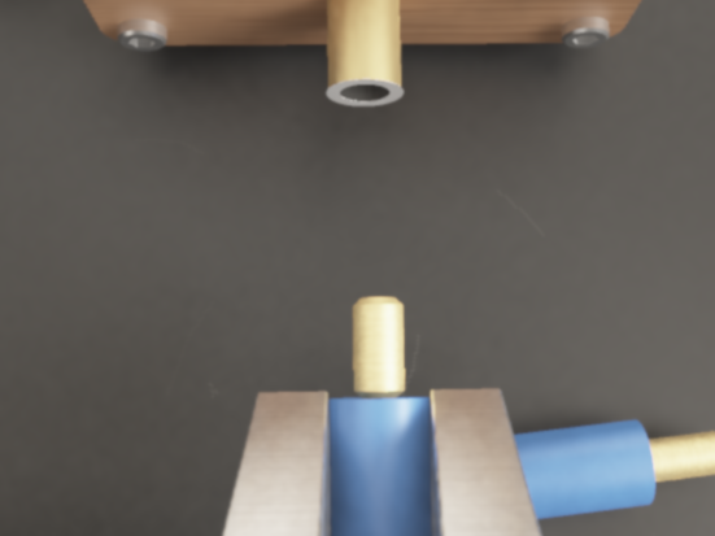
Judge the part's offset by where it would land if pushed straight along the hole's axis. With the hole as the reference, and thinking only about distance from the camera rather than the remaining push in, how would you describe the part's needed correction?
Further from the camera

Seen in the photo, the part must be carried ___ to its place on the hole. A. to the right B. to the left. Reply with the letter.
B

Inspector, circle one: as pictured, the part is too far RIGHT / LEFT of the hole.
Right

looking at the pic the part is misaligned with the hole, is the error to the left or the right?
to the right

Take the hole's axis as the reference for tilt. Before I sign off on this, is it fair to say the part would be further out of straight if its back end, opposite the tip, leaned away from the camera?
Yes
